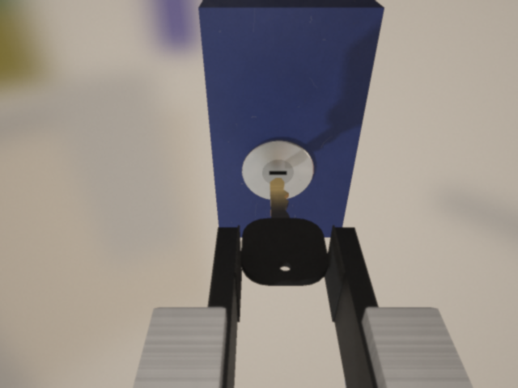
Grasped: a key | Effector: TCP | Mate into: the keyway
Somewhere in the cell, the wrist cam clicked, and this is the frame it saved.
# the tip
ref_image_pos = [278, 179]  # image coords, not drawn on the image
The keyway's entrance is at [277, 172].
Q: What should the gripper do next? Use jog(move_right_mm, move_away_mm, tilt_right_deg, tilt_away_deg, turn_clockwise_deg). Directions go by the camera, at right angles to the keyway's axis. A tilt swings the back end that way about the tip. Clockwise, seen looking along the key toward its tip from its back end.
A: jog(0.0, 0.0, 0, 0, 0)

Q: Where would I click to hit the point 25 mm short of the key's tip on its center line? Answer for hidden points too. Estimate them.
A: [281, 219]

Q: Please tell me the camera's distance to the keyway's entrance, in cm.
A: 15.6 cm

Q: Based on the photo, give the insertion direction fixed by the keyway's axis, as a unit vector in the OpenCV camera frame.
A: [0.00, -0.62, 0.79]

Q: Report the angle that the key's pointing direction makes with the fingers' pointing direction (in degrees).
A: 1

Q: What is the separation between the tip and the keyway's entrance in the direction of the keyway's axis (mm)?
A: 5

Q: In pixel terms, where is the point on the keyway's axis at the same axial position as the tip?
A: [278, 179]

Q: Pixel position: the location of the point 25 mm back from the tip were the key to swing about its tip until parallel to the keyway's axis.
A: [281, 220]

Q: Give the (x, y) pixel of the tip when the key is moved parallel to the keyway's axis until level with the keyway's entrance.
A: [278, 172]
